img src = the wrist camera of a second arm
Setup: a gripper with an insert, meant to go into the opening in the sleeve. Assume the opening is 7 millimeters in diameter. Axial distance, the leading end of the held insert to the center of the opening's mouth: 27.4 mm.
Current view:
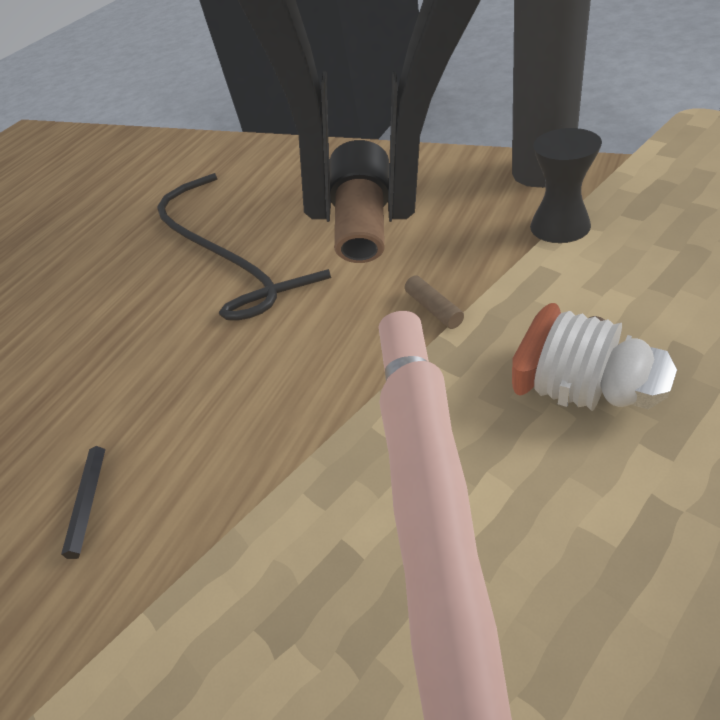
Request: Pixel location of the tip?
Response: (399, 323)

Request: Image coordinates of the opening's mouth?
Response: (359, 249)

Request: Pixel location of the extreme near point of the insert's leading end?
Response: (399, 310)

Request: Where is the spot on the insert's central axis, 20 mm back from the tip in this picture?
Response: (418, 438)

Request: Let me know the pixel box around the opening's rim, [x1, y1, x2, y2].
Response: [342, 238, 376, 259]

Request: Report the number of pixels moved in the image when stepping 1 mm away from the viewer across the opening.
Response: 3.0

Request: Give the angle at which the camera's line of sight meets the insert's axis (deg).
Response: 52

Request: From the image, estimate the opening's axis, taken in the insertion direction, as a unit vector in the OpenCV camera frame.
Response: [0.00, -0.89, 0.45]

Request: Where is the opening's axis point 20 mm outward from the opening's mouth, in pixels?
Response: (359, 335)

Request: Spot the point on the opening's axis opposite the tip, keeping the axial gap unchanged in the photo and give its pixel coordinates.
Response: (359, 371)

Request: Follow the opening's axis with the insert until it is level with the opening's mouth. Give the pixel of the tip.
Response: (394, 189)

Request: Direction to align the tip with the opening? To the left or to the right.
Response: Left

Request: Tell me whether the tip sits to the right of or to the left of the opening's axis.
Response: Right

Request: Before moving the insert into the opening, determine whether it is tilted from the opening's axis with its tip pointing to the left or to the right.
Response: Left

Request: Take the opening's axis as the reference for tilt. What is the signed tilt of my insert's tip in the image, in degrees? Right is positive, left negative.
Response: -6°

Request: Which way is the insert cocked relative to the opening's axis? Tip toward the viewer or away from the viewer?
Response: Away

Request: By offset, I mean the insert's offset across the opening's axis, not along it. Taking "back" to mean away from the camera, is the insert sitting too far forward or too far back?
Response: too far forward

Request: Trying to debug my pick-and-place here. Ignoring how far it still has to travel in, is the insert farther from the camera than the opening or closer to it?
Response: Closer

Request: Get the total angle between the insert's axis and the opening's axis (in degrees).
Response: 10
